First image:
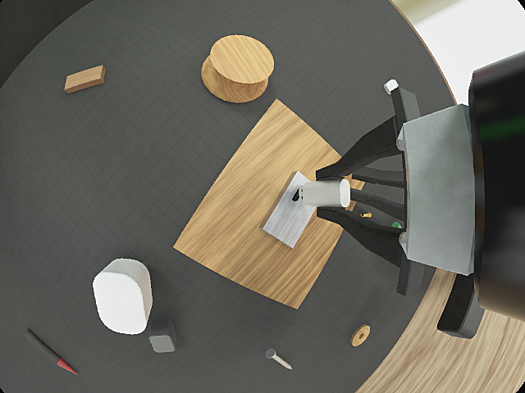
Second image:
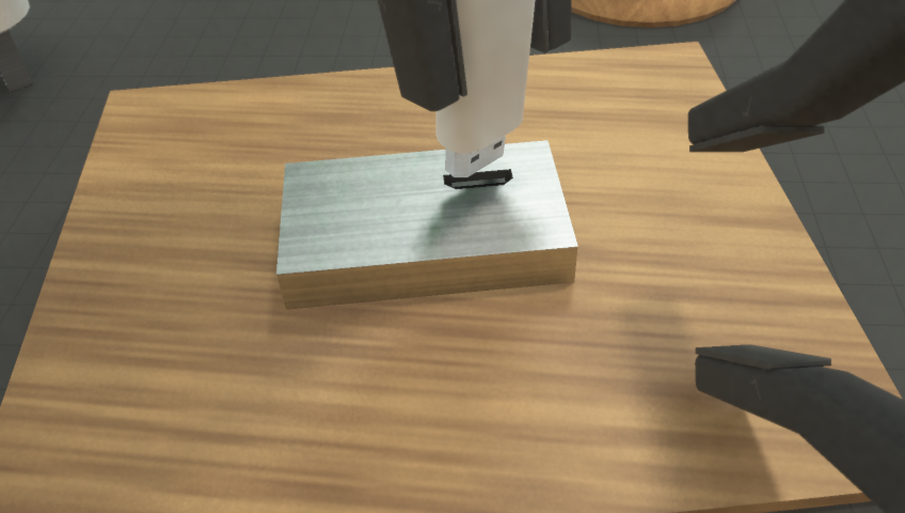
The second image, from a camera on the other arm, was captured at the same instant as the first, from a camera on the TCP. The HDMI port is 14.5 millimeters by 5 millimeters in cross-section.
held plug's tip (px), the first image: (301, 194)
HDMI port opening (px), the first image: (298, 194)
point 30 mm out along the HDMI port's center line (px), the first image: (319, 193)
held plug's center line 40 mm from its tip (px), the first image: (336, 193)
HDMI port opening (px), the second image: (478, 179)
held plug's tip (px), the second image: (478, 161)
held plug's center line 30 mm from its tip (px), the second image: (484, 37)
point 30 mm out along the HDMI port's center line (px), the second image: (475, 53)
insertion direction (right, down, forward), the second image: [0.04, 0.70, 0.71]
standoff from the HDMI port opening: 4.9 mm
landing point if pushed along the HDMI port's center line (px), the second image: (478, 179)
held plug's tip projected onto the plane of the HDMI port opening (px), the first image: (298, 194)
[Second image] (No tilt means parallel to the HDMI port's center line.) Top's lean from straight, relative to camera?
4° toward the camera.
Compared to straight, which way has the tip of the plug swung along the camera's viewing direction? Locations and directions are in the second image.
Away from the camera
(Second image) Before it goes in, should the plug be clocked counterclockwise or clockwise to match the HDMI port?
clockwise
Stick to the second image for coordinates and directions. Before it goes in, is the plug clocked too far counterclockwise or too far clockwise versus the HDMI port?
counterclockwise
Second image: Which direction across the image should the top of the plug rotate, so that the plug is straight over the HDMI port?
Left
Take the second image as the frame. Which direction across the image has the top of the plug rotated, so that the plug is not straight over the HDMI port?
Right
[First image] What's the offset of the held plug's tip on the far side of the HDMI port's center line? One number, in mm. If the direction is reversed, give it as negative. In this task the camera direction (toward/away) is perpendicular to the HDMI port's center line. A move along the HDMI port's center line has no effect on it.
0.1
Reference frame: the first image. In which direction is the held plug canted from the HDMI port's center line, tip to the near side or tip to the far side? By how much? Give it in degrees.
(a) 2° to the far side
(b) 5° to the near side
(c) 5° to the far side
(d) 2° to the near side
b
